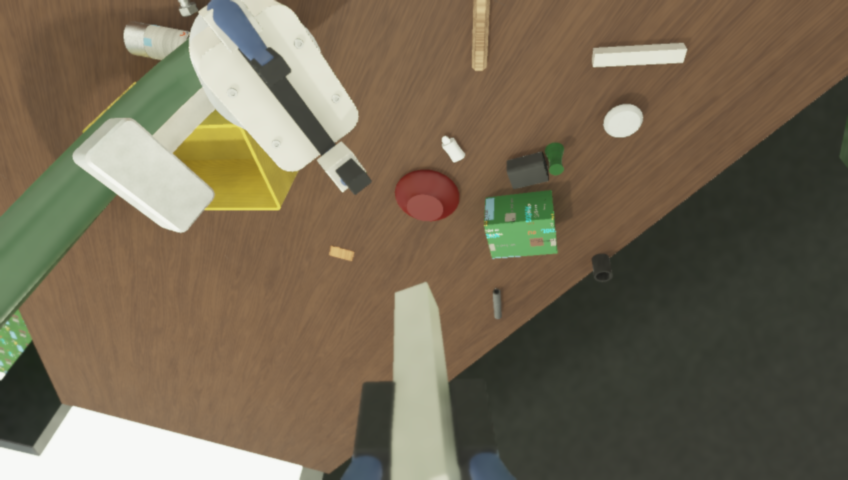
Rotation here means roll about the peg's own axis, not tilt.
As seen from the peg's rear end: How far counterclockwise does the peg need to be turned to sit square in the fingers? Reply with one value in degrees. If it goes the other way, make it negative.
-20

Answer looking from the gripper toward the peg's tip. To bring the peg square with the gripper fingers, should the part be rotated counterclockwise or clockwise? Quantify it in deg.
20° clockwise

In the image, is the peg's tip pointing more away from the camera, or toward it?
away

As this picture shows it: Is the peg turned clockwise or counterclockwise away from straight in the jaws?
counterclockwise
